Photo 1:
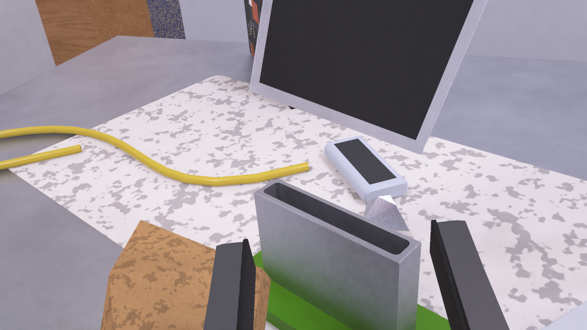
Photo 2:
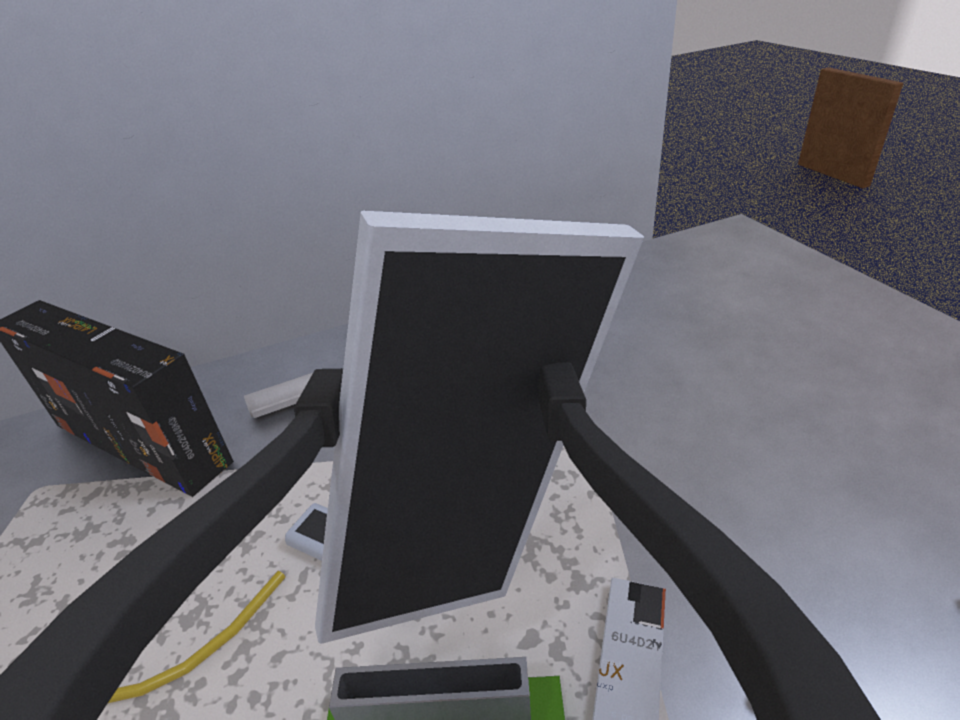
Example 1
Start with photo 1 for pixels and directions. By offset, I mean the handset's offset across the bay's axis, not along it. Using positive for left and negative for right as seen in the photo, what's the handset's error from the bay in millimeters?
-3.2 mm
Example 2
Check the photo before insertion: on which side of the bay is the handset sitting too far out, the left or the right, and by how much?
The right, 3.2 mm
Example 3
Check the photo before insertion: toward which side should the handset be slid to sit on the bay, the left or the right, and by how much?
The left, 3.2 mm
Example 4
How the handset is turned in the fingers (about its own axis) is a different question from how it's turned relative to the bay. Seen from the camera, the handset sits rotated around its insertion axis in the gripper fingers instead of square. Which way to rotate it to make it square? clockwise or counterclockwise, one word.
clockwise
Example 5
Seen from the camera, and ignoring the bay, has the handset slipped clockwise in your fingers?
No
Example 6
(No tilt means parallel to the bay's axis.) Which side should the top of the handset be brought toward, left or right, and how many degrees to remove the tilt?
Left, 15°
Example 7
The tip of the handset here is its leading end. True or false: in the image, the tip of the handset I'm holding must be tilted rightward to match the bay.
True
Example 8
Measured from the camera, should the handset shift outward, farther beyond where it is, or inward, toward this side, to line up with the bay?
Inward
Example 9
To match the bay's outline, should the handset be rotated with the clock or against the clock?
with
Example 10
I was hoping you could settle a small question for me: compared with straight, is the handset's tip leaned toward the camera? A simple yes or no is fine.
No
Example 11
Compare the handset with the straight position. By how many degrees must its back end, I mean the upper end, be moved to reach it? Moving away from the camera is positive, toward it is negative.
+8°
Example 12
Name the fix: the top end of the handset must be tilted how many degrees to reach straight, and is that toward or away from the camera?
8 degrees away from the camera
